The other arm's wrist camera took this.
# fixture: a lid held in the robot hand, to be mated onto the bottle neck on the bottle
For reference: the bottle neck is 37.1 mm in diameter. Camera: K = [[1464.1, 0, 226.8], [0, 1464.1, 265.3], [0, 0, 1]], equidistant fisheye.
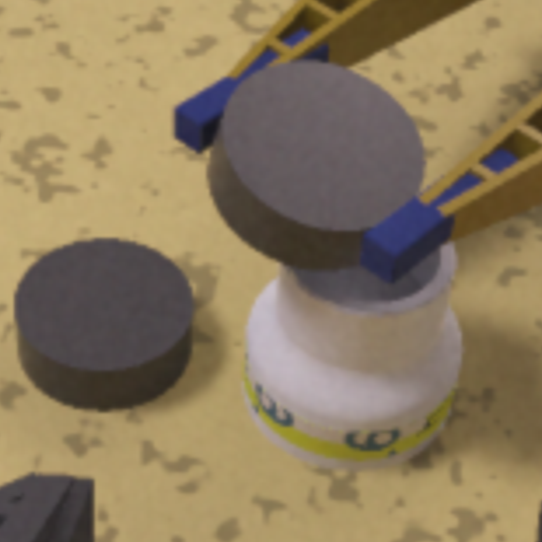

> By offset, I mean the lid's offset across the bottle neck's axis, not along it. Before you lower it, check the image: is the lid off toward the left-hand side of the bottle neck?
Yes
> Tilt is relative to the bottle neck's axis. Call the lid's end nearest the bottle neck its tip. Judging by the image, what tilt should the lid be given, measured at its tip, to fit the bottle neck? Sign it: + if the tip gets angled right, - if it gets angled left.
12°
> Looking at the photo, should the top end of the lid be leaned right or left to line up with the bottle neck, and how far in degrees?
Left, 12°
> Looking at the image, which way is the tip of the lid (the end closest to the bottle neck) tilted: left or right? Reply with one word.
left
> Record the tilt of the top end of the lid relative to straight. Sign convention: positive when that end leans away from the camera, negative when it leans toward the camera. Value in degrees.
-10°
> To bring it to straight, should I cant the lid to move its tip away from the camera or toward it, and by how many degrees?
Tip toward the camera, 10°
